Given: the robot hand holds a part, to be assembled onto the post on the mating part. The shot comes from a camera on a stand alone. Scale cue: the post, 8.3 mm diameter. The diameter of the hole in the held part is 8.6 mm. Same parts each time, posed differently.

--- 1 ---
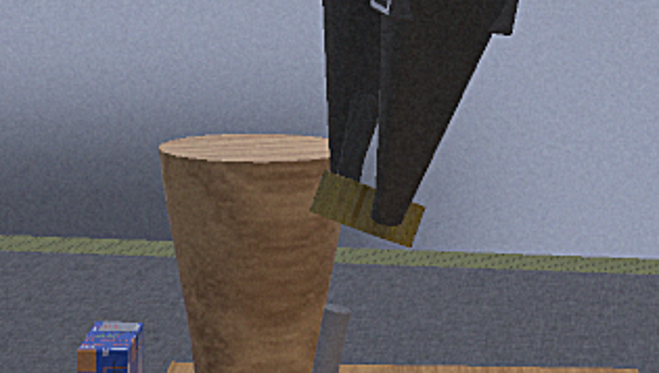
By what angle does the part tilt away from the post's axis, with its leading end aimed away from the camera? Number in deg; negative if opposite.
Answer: -12

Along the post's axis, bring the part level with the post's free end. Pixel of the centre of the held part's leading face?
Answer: [345, 302]

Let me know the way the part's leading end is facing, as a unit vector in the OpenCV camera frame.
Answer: [-0.34, 0.94, -0.07]

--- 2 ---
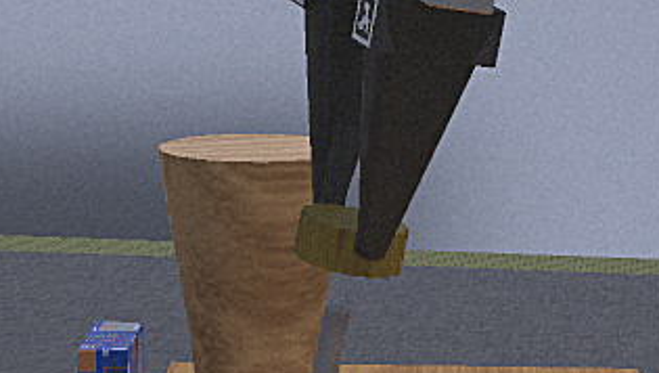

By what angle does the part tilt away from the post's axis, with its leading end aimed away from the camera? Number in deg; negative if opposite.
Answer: 0

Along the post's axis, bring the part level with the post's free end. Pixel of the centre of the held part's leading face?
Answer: [337, 308]

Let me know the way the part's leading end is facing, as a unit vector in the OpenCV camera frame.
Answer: [-0.19, 0.97, 0.13]

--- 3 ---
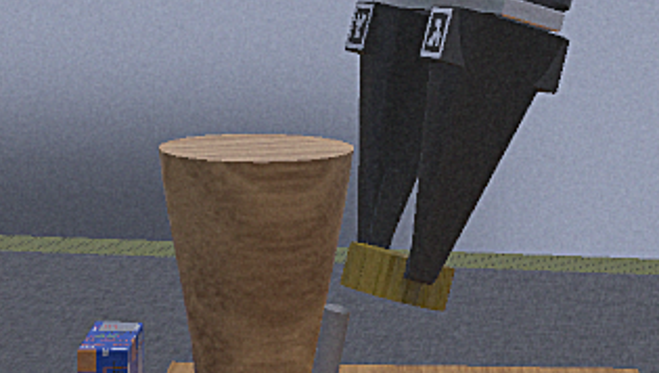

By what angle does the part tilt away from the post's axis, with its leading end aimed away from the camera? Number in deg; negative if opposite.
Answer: -12

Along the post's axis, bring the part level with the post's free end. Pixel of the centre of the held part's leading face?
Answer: [388, 313]

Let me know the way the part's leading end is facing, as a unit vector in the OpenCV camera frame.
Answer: [-0.25, 0.97, -0.07]
